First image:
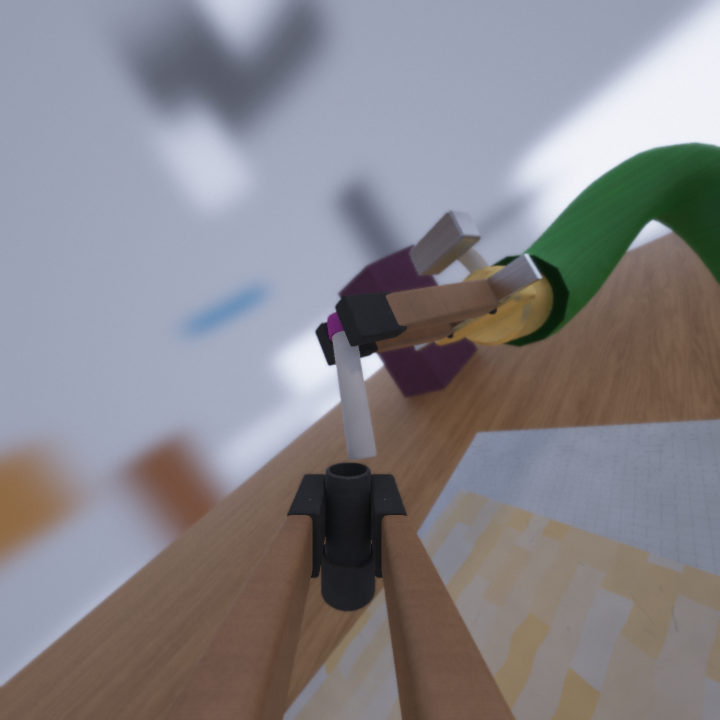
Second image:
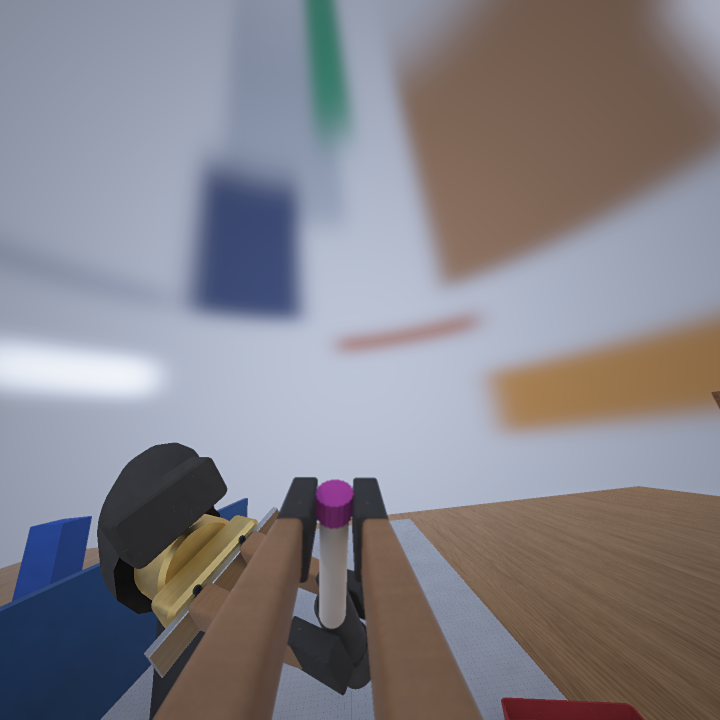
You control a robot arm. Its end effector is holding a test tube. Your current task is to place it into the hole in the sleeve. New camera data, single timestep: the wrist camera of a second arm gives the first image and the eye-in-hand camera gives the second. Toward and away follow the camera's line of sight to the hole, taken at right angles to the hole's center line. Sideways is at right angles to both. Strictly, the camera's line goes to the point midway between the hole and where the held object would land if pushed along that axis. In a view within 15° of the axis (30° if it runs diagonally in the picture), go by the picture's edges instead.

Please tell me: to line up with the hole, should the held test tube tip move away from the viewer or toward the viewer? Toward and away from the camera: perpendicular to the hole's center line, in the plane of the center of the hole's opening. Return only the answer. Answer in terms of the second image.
away
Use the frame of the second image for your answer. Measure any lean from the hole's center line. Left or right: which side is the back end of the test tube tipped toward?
Right
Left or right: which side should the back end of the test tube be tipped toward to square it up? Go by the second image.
Left
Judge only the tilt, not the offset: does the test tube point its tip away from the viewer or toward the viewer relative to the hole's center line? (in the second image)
away
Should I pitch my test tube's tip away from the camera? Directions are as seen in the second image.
No.
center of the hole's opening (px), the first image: [348, 469]
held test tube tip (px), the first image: [362, 458]
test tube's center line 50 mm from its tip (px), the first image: [345, 342]
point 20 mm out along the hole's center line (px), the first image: [348, 414]
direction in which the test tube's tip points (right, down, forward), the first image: [0.15, 0.93, -0.34]
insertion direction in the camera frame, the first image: [0.00, 1.00, -0.05]
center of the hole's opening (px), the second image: [331, 599]
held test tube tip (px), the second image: [332, 614]
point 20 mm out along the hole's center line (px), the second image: [316, 567]
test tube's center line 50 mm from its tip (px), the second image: [334, 519]
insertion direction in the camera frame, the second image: [0.30, 0.93, 0.23]
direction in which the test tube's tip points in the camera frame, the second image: [-0.03, 0.97, 0.26]
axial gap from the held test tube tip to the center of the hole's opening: 2.3 mm
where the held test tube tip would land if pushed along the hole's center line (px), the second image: [334, 618]
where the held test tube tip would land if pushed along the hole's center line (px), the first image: [362, 464]
